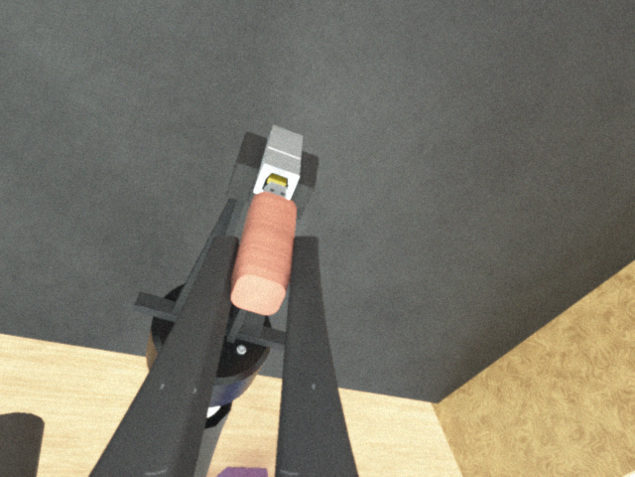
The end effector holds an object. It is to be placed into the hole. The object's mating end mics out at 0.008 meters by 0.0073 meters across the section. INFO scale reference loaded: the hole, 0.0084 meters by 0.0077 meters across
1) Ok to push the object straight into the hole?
Yes. It's lined up and straight, so guide it straight in.
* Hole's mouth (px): (276, 184)
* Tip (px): (275, 192)
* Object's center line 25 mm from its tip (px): (268, 234)
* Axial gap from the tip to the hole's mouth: 6 mm
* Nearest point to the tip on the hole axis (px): (274, 192)
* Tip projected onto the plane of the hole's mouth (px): (276, 184)
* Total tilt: 0.0 deg
